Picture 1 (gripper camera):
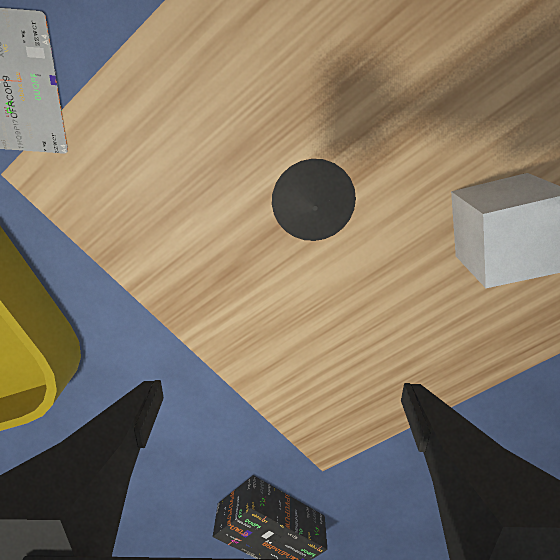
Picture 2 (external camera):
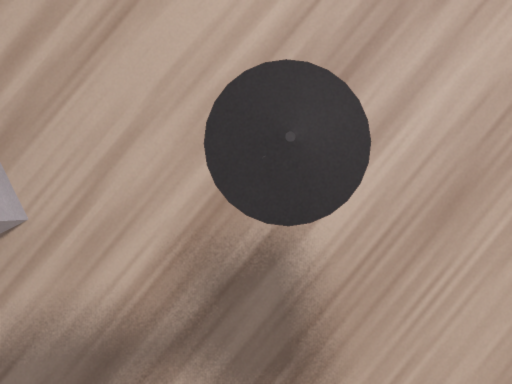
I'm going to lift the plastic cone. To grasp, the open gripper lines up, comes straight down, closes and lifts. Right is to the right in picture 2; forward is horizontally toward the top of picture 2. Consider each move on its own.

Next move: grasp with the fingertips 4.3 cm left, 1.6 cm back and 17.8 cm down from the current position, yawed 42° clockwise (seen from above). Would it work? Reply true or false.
false

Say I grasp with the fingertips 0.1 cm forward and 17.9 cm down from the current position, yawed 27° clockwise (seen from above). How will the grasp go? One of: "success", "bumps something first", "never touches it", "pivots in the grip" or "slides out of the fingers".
never touches it

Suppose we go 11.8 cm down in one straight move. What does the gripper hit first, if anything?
Nothing
